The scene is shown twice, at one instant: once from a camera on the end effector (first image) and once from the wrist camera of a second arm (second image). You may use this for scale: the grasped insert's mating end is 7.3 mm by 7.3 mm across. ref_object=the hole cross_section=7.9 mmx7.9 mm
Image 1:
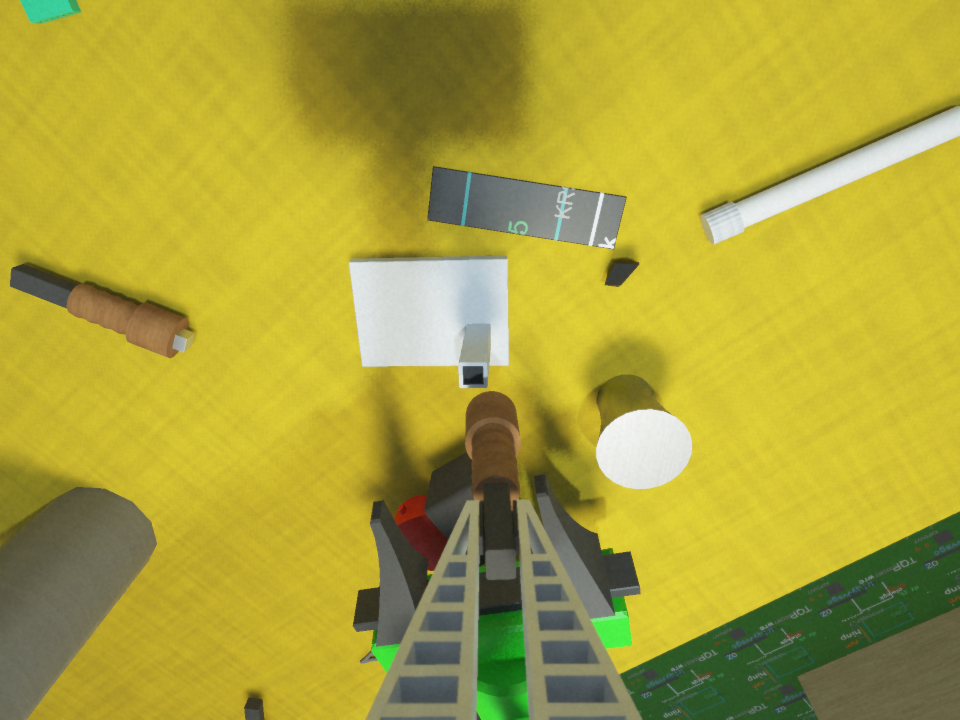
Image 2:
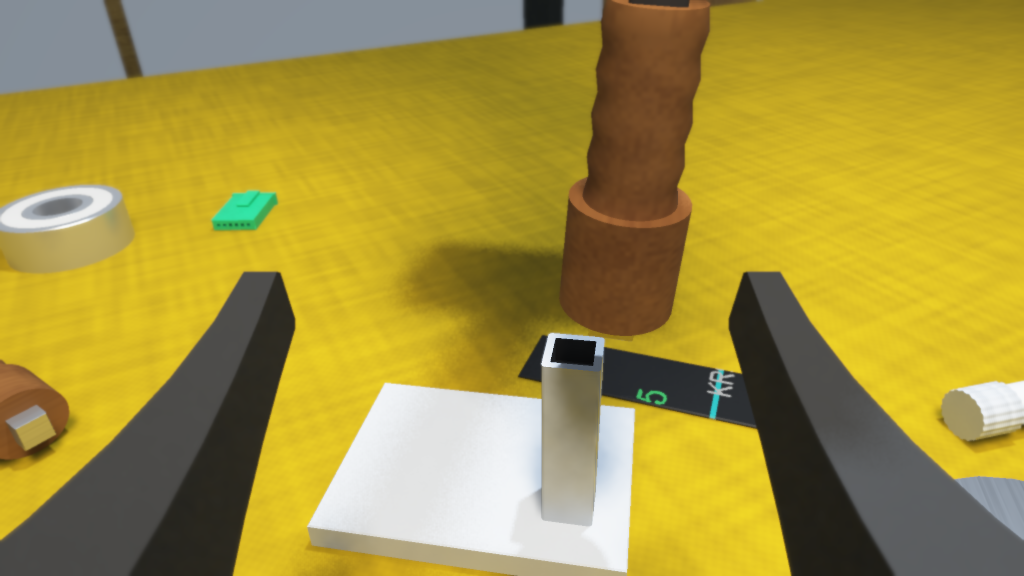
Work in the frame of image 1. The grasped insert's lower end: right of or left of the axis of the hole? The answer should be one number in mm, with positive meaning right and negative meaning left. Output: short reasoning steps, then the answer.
Tip at (490, 408), hole at (473, 375)
Gap along the axis ≈ 11.6 mm
Pushed straight in, it lands at (491, 393)
Its miss has a component of 20.4 px right
Scale that way ≈ 2.61 px/mm
Offset = 20.4 / 2.61 = 7.8 mm
Answer: 7.8
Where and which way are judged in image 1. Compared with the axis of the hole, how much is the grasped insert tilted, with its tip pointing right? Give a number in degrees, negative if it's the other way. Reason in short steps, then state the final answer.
Tip at (490, 408)
50 mm back along its center line: (496, 493)
If it were straight, that would be at (484, 492)
The difference has a component of 11.3 px right
At about 3.46 px/mm, that's 11.3 / 3.46 = 3.3 mm
Its tail end leans asin(3.3 / 50) = 4° that way, so its tip points left
Answer: -4
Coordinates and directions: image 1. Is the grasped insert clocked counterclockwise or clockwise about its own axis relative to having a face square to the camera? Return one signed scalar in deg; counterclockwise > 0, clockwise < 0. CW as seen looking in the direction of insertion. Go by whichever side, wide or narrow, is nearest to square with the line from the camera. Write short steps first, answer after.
Across its tip, its midline runs from (480, 408) to (500, 408)
Square to the camera, that would run from (480, 409) to (500, 407)
So it's rolled about 2° clockwise
Answer: -2
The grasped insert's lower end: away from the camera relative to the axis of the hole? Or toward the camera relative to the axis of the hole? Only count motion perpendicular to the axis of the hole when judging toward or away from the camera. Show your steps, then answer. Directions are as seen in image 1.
Image 1: tip at (490, 408), hole at (473, 375)
Image 2: tip at (611, 326), hole at (573, 351)
Let g be the gap along the axis, d the offset away from image 1's camera, and s the offset to the right in image 1
s ≈ 7.8 mm
In image 1 it looks 11.1 mm out along the axis: 0.44 g + 0.9 d - 0.04 s = 11.1
In image 2 it looks 4.4 mm out along the axis: 0.81 g - 0.58 d - 0.12 s = 4.4
Solving: g = 11.6 mm, d = 7.0 mm
Answer: Away
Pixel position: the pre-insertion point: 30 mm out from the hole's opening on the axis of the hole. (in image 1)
(467, 414)
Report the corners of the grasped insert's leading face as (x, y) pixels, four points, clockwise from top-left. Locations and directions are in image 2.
(591, 312), (633, 317), (632, 342), (587, 336)
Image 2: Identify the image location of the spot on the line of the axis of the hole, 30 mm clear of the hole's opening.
(578, 204)
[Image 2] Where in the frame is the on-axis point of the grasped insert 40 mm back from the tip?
(645, 88)
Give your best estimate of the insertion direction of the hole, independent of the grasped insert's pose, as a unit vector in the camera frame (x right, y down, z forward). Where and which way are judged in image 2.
[0.02, 0.86, 0.51]
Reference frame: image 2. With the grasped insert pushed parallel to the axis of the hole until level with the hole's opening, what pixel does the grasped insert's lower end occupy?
(608, 381)
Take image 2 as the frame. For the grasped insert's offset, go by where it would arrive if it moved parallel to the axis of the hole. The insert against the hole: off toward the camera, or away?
toward the camera
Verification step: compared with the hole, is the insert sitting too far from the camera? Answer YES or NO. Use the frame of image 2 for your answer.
NO
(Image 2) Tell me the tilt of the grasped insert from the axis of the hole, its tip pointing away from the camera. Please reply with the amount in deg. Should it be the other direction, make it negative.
0
